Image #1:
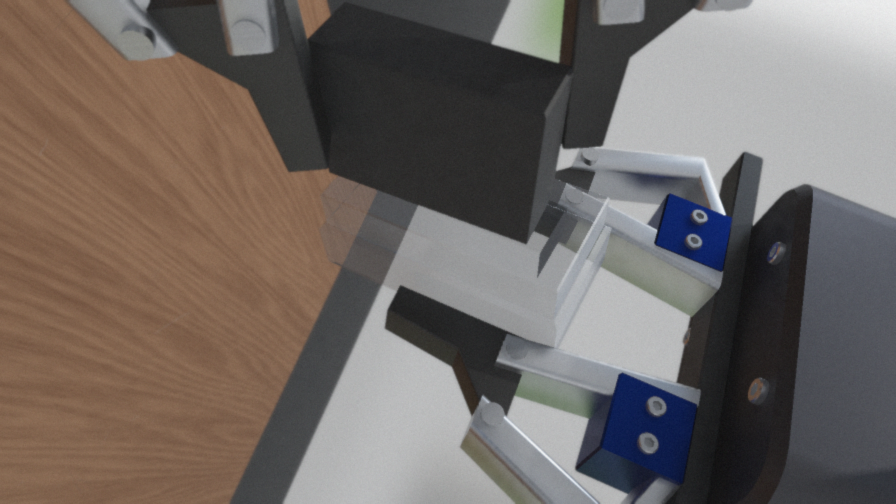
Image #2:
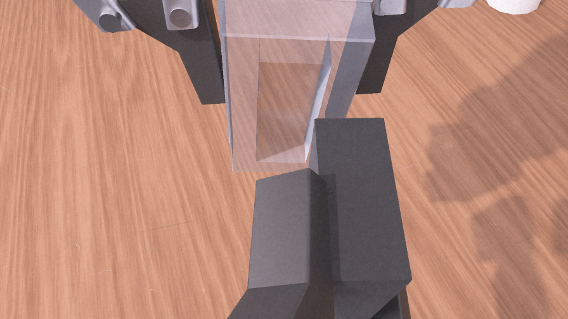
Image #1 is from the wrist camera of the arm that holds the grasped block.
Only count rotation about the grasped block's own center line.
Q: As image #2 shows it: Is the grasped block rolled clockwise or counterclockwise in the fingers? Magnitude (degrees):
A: clockwise, 29 deg
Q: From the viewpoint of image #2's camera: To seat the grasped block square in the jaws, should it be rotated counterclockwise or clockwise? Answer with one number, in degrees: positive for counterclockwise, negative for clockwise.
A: 29
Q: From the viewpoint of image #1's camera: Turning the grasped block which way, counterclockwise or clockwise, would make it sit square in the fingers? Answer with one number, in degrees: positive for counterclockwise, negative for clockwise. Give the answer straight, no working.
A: 29
